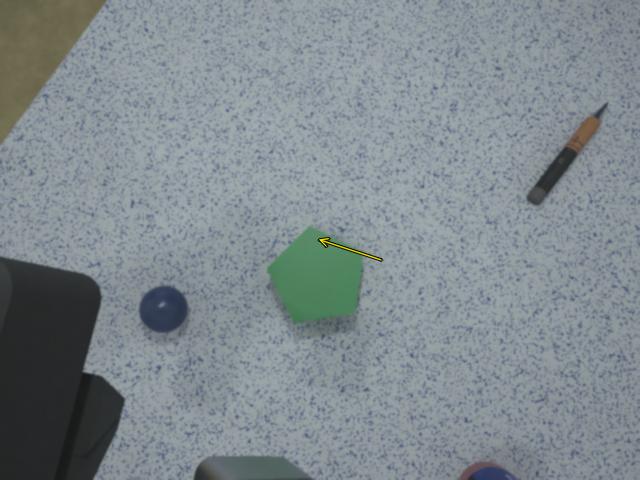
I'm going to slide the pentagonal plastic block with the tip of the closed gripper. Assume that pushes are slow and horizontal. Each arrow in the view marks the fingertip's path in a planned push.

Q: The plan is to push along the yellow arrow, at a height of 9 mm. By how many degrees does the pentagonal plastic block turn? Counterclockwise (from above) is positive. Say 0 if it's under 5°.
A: 45
